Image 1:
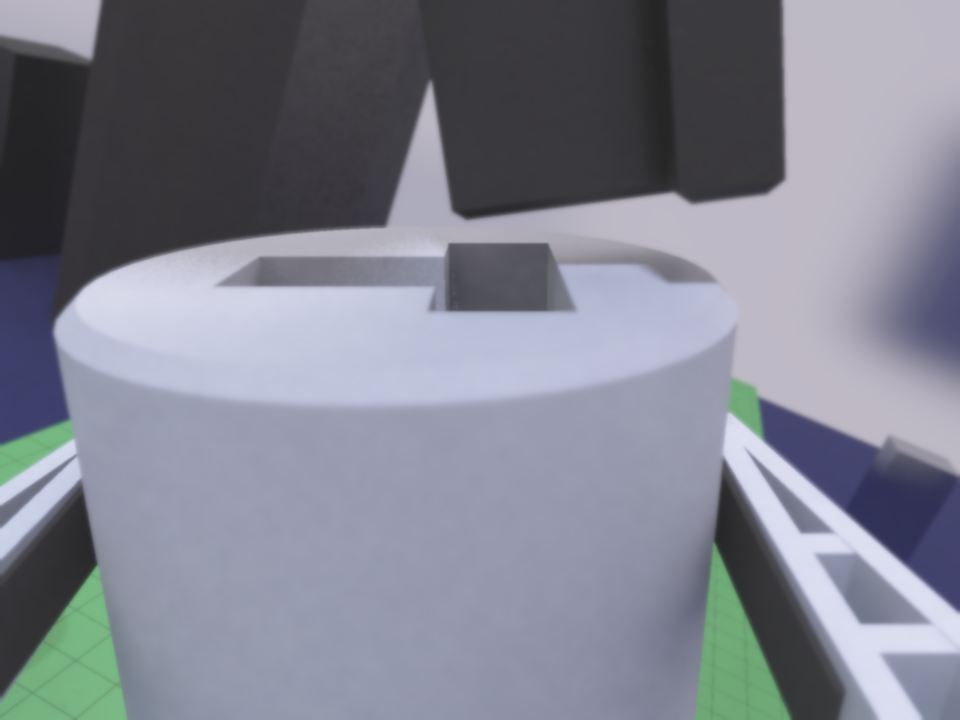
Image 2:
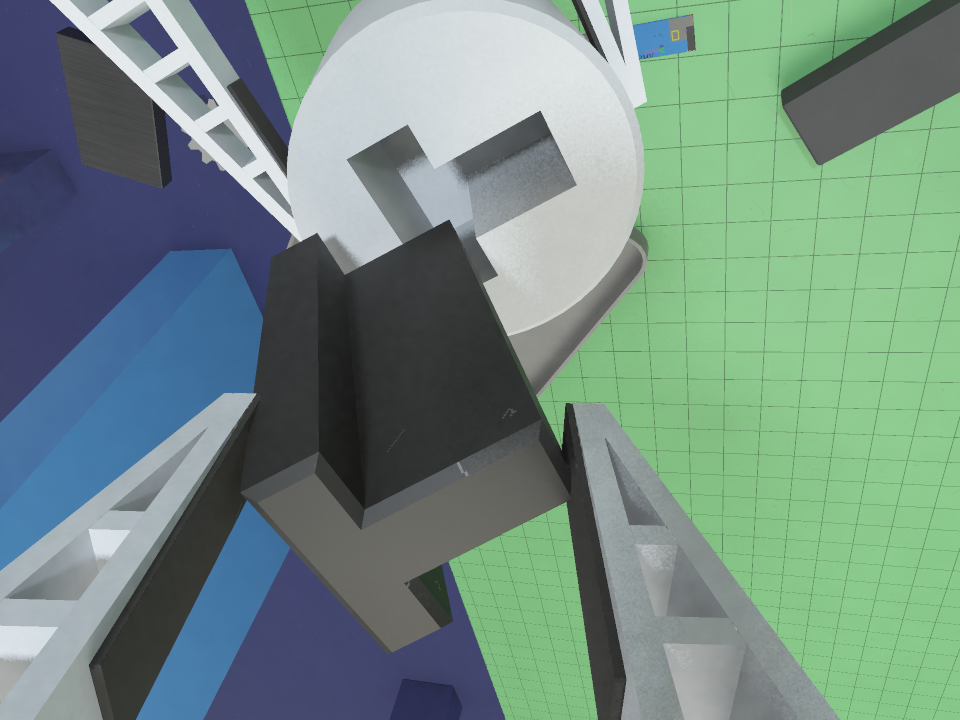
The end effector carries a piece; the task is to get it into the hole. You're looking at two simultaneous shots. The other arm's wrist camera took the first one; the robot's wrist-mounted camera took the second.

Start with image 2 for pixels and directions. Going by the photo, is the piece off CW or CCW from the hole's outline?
It's off 3° CW.
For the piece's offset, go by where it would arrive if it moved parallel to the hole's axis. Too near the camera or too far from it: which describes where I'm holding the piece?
Too far from it.
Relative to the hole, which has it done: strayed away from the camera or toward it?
away
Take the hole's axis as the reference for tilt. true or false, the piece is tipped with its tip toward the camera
false
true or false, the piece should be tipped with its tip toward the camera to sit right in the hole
true
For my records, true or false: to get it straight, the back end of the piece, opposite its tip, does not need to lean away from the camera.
False
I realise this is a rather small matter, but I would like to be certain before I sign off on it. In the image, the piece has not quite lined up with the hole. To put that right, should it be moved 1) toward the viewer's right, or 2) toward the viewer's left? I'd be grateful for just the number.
1
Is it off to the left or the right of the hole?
left
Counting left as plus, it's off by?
15.6 mm
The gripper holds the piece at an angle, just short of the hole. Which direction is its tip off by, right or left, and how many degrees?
Left, 7 degrees
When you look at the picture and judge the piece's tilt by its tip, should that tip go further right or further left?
The tip should go further right.
